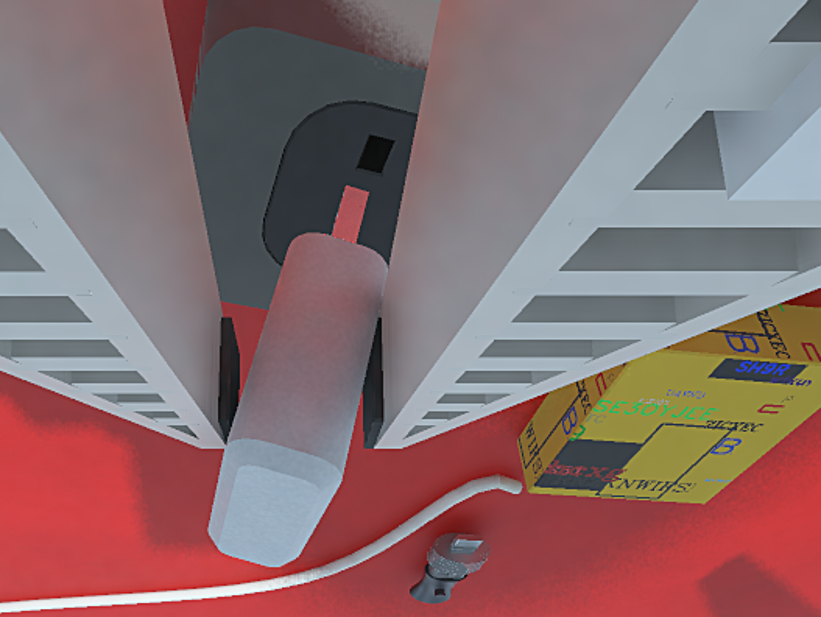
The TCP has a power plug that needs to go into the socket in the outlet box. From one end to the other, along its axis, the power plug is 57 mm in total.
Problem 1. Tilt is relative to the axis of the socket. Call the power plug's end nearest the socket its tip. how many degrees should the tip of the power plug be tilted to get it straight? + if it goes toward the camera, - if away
-3°
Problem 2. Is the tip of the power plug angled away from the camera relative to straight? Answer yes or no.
no
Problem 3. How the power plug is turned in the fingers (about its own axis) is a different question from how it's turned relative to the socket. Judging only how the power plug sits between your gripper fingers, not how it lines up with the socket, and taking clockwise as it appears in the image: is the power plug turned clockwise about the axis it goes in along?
Yes
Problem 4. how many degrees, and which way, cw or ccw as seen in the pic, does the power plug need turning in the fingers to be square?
11° ccw
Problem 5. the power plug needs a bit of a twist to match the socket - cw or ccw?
cw
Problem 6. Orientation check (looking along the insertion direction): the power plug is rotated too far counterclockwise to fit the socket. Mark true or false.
True
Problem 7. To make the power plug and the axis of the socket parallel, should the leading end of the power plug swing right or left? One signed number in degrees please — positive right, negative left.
-14
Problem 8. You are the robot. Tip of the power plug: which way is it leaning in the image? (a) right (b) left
a
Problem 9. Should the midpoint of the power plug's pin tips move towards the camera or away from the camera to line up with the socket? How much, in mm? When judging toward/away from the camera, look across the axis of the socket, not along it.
away, 1.5 mm
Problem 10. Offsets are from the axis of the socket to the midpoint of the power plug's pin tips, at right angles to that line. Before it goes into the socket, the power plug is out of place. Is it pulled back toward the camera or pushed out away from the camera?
Pulled back
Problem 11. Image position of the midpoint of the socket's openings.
(356, 204)
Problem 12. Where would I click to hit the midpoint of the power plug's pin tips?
(338, 244)
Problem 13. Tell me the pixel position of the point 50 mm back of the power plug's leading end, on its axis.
(273, 484)
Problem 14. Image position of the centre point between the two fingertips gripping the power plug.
(300, 401)
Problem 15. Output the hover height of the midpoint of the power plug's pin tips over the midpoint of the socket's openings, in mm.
12.7 mm
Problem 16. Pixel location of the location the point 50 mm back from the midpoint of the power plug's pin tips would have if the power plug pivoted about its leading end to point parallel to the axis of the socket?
(352, 478)
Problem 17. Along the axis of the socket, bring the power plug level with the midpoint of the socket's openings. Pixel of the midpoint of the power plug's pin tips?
(336, 200)
